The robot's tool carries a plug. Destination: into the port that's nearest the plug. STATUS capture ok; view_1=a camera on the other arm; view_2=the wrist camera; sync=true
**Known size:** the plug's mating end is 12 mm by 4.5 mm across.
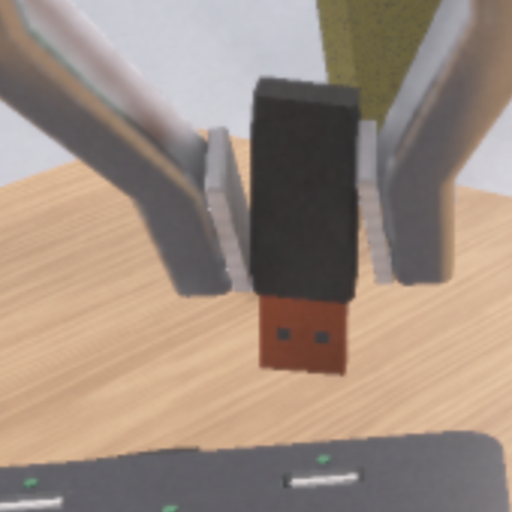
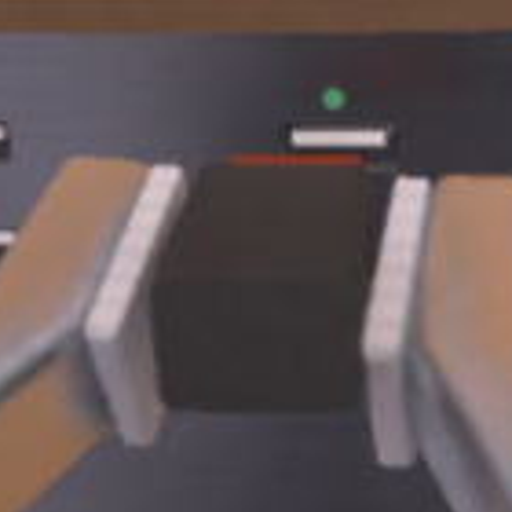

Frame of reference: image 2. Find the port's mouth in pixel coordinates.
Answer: [337, 148]
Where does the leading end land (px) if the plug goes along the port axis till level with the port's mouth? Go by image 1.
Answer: [321, 472]
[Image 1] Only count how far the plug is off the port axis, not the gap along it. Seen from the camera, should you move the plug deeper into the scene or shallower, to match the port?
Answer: Shallower
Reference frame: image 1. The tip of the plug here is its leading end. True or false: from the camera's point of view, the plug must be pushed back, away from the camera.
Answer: False
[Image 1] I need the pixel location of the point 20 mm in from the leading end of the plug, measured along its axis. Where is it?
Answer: [305, 232]
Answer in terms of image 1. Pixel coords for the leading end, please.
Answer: [303, 366]
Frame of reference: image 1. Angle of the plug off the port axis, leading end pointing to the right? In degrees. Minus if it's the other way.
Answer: -9
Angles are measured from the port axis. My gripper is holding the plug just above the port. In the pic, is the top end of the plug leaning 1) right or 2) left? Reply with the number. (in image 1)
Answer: 1
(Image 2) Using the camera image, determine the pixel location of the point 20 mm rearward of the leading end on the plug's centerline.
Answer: [277, 251]
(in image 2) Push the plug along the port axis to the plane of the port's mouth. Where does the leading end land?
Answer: [334, 133]
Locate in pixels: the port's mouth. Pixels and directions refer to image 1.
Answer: [322, 477]
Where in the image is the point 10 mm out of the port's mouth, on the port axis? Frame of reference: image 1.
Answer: [312, 416]
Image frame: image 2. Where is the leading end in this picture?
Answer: [295, 179]
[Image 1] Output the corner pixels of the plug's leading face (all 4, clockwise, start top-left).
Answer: [262, 356], [347, 363], [345, 376], [259, 369]
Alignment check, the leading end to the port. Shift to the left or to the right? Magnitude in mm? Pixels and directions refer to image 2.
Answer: right, 0.3 mm
